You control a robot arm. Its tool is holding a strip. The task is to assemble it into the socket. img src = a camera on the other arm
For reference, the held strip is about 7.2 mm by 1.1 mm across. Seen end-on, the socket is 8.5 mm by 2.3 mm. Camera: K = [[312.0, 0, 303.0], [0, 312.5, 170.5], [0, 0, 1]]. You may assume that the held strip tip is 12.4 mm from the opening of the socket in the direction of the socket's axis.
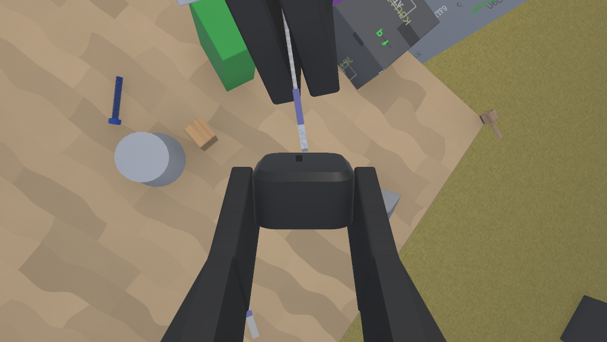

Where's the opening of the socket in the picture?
(298, 157)
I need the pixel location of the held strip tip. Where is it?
(304, 150)
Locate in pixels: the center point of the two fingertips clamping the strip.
(286, 44)
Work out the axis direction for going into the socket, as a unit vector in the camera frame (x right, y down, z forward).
[0.00, 0.95, 0.30]
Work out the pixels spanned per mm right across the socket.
3.2
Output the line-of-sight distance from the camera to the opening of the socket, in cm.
9.9 cm
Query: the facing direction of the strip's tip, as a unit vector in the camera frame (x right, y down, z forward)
[0.15, 0.99, -0.01]
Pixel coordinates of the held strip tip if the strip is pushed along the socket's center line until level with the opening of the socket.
(304, 214)
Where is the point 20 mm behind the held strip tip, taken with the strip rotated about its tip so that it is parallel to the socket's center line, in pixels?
(305, 26)
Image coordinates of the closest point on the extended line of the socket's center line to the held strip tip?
(298, 118)
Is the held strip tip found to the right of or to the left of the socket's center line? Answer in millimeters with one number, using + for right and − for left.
1.4
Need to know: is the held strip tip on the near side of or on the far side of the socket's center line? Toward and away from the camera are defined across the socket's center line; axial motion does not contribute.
near side
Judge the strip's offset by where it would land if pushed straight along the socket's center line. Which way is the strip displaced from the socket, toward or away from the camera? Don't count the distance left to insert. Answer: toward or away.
toward
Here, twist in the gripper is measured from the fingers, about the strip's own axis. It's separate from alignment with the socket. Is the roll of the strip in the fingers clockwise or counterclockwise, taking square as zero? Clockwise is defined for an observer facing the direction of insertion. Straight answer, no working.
counterclockwise
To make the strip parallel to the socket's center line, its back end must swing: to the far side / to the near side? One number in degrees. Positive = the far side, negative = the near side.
-18.0
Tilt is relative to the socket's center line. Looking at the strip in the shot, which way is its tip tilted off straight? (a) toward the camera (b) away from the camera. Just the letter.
a
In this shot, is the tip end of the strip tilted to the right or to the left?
It's tilted to the right.
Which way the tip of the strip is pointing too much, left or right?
It points too much to the right.
